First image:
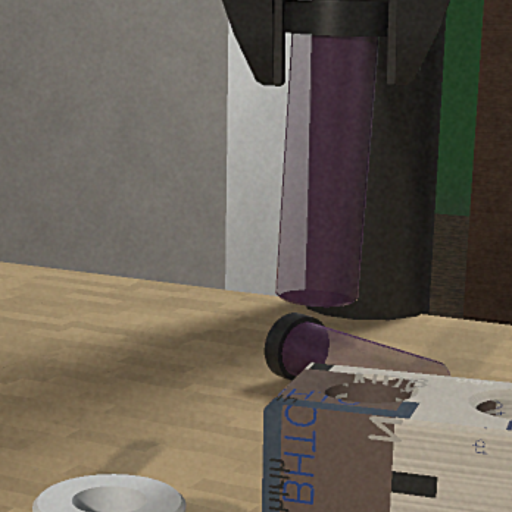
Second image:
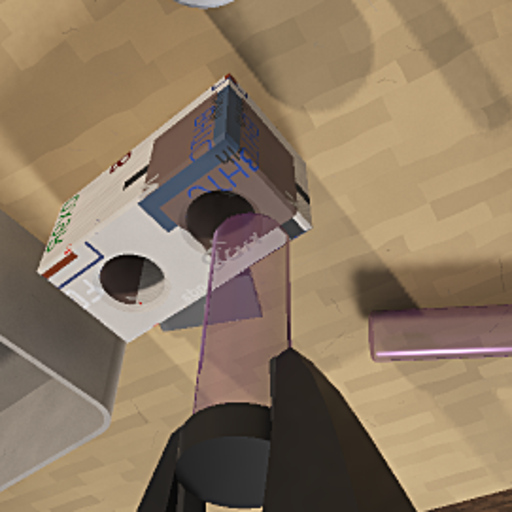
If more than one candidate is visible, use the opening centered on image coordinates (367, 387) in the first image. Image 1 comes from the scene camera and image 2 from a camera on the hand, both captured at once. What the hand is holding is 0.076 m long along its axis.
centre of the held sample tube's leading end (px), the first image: (316, 298)
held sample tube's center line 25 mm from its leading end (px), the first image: (322, 205)
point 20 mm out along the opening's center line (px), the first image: (370, 315)
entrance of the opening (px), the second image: (220, 224)
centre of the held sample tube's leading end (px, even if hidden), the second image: (251, 242)
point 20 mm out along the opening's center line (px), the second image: (218, 262)
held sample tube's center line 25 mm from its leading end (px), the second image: (248, 302)
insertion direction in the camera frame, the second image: [0.03, -0.66, 0.75]
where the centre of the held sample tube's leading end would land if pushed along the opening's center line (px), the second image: (251, 196)
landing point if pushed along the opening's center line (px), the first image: (313, 384)
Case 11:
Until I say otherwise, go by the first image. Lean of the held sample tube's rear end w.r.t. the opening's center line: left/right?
right
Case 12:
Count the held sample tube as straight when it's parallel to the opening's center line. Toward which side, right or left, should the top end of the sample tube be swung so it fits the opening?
left
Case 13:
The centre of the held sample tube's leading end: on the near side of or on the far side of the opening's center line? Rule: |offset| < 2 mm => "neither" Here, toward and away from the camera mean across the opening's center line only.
neither
